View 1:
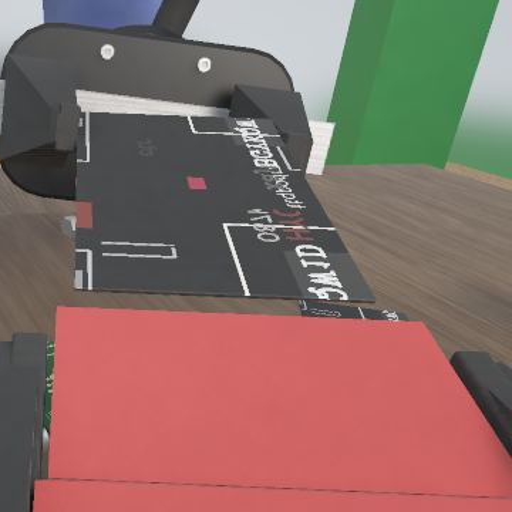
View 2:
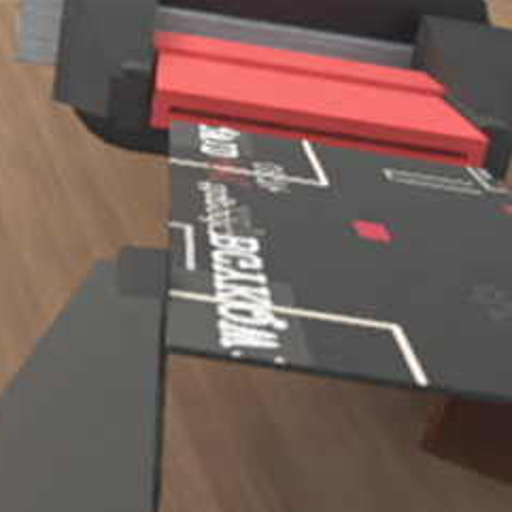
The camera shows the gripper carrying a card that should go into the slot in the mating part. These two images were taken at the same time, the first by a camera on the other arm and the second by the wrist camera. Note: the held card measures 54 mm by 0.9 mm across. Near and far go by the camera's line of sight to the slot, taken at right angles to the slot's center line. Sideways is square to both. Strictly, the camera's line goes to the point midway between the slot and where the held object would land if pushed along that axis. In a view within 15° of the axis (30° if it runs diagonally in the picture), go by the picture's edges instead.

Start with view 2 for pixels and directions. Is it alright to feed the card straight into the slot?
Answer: Yes. It's lined up and straight, so push it straight in.

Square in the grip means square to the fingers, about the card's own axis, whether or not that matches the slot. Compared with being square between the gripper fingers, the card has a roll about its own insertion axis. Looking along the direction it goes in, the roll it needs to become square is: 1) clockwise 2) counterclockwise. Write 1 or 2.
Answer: 2
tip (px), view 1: (225, 295)
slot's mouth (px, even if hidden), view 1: (235, 330)
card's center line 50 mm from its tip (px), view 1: (190, 173)
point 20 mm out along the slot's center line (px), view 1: (216, 265)
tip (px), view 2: (326, 147)
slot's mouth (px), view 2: (318, 132)
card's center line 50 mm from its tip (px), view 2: (385, 251)
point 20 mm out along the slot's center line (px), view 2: (335, 163)
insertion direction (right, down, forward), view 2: [0.04, -0.37, 0.93]
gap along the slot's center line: 10.0 mm
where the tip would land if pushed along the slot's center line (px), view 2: (318, 132)
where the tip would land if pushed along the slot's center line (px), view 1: (235, 330)
